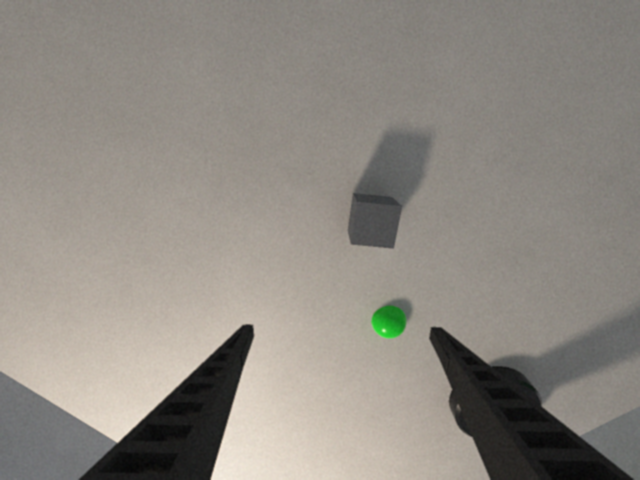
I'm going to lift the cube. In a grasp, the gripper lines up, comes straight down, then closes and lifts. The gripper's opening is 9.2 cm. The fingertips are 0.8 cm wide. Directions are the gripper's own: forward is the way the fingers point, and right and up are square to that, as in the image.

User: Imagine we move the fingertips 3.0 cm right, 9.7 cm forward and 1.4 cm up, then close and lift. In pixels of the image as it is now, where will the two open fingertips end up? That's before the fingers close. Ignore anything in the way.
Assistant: (316, 241) and (428, 242)

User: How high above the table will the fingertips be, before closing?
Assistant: 2.3 cm

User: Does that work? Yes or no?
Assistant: Yes
